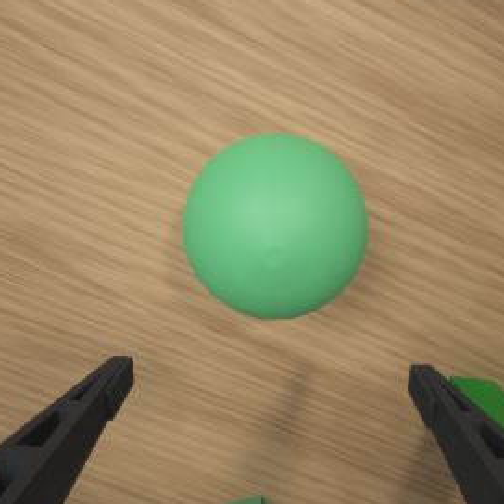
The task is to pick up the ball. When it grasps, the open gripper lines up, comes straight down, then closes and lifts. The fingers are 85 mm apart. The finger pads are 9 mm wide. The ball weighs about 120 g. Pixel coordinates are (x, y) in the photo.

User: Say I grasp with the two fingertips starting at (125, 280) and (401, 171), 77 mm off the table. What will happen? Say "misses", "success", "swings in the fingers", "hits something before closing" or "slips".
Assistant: misses
